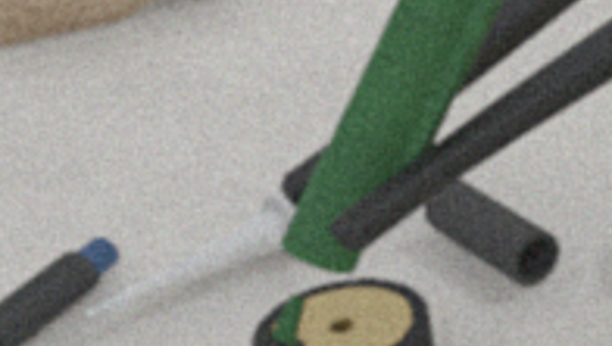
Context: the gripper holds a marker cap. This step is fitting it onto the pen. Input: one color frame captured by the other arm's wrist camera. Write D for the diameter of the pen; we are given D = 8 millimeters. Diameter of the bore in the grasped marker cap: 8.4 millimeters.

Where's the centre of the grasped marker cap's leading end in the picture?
(317, 257)
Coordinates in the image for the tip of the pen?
(298, 297)
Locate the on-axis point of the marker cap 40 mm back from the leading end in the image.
(428, 28)
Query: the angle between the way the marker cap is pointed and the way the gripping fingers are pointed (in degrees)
35°
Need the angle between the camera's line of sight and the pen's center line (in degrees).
75°
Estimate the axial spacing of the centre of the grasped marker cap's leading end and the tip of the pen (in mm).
6.5 mm
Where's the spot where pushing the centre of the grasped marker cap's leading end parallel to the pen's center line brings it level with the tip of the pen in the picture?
(303, 296)
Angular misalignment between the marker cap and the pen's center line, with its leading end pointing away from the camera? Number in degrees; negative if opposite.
2
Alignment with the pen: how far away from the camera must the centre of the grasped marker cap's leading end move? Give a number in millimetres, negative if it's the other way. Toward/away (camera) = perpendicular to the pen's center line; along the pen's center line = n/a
-1.5
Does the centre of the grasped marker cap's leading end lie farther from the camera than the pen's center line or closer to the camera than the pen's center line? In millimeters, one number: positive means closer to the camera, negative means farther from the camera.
-1.5
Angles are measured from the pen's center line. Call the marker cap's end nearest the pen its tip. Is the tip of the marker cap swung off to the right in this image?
No.
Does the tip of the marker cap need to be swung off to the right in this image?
Yes.
